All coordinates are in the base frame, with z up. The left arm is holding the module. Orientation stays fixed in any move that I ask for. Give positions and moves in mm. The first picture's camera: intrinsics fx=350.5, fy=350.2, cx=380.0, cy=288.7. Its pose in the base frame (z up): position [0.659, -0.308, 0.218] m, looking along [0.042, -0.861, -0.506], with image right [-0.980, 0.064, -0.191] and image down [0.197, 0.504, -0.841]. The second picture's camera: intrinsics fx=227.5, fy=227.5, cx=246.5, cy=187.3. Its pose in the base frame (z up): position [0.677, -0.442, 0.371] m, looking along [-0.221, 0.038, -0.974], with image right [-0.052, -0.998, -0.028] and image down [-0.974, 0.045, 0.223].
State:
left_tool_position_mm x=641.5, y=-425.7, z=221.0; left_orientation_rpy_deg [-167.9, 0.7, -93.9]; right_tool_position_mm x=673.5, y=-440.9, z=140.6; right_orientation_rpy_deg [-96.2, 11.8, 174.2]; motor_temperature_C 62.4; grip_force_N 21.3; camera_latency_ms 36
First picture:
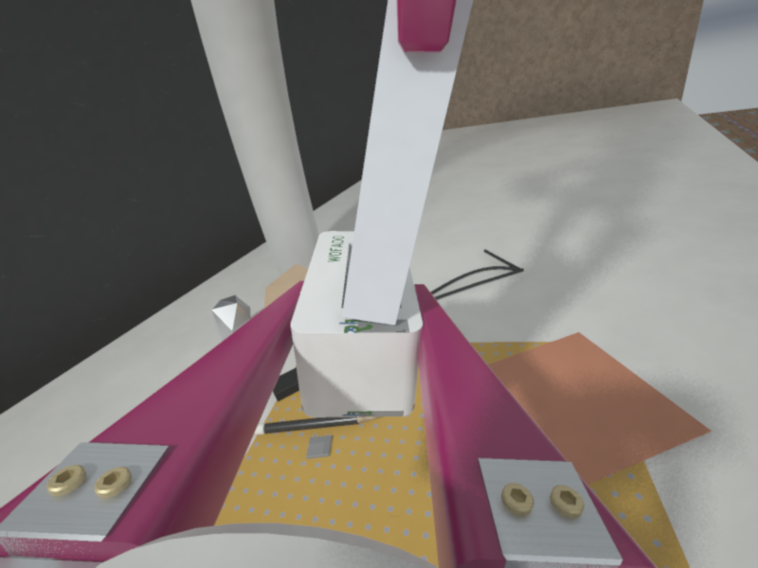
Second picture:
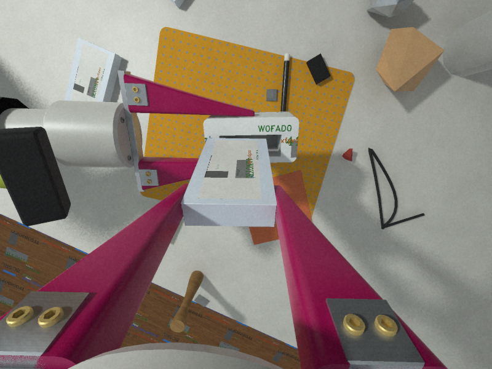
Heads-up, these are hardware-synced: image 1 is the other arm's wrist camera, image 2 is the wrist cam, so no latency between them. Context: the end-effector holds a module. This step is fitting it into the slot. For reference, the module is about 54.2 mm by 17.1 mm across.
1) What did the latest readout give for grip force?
21.3 N
